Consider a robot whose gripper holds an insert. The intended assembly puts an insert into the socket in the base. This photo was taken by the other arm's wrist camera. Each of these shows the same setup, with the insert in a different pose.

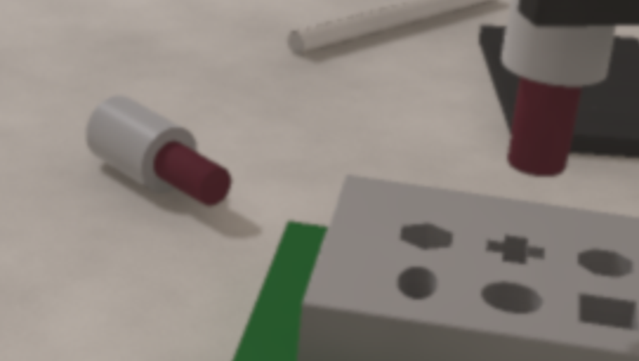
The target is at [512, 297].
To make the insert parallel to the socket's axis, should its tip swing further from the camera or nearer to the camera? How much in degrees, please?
0°
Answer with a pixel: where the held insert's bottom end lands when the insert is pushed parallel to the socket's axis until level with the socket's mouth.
[512, 297]

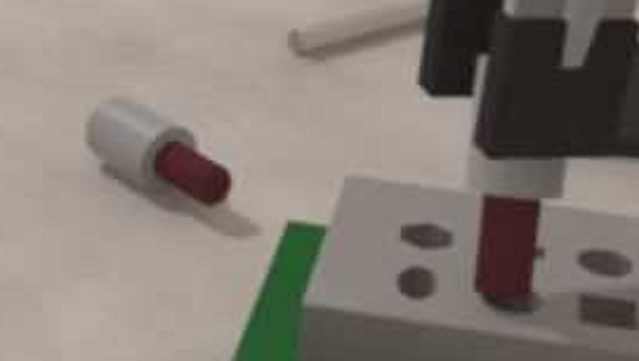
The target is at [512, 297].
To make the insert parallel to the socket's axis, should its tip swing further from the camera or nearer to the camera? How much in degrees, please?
further, 20°
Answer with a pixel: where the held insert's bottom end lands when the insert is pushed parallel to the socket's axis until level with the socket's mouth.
[500, 301]

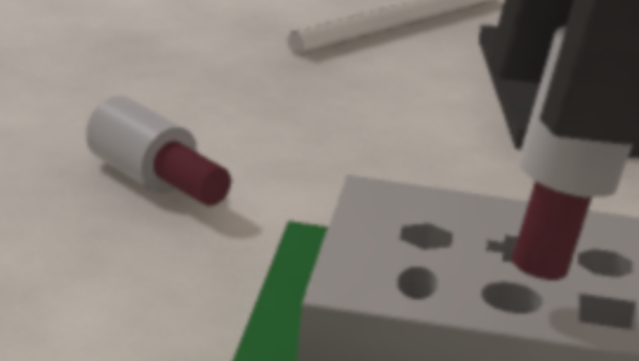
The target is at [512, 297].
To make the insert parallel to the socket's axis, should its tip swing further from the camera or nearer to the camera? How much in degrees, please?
further, 4°
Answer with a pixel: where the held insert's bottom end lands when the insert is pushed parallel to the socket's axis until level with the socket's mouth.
[532, 305]

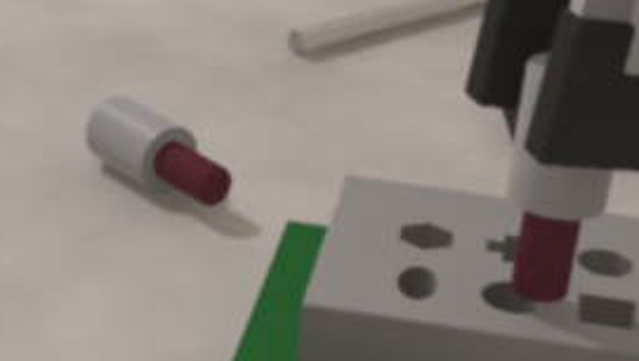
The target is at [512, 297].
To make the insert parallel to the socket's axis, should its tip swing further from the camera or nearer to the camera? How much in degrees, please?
further, 2°
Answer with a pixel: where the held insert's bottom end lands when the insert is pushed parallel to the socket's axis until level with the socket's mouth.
[536, 302]

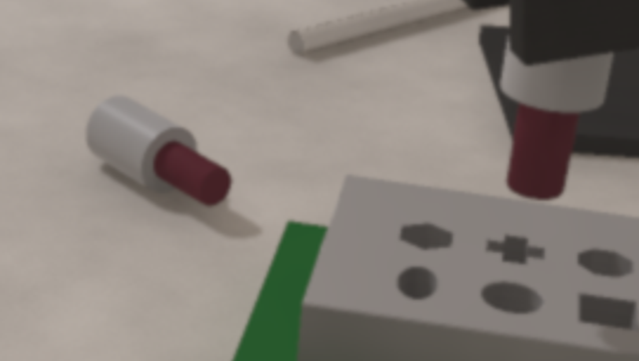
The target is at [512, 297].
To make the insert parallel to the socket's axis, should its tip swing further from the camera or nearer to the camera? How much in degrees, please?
0°
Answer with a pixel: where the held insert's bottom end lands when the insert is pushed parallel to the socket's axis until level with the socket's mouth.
[516, 291]

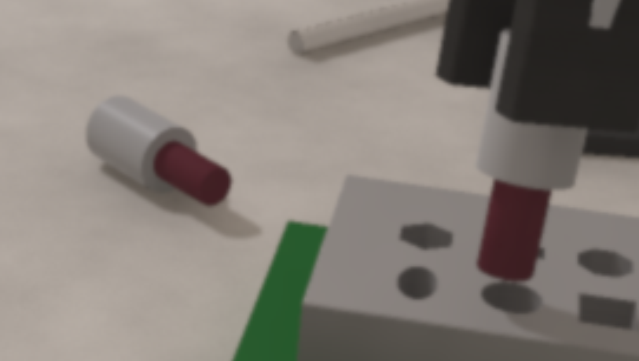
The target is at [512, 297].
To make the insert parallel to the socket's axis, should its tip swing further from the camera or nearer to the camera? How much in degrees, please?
further, 11°
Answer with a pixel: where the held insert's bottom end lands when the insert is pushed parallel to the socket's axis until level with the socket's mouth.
[499, 302]

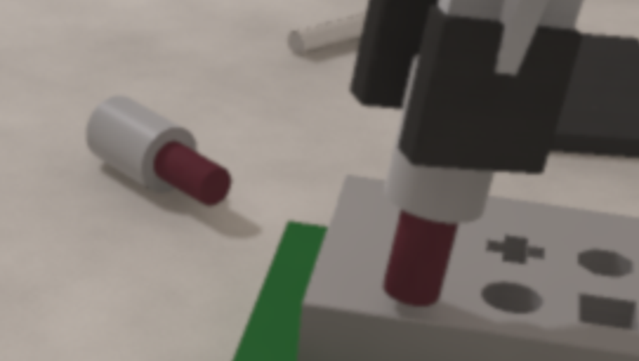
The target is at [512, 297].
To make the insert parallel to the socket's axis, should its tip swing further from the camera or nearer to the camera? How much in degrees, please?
further, 4°
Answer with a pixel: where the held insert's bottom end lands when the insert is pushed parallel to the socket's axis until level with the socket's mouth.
[409, 304]

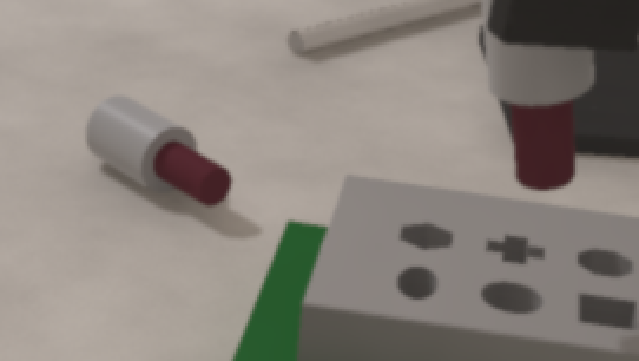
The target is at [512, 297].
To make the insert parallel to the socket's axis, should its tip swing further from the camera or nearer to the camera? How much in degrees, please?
nearer, 6°
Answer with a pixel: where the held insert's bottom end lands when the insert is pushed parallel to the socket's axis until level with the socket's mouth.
[523, 295]
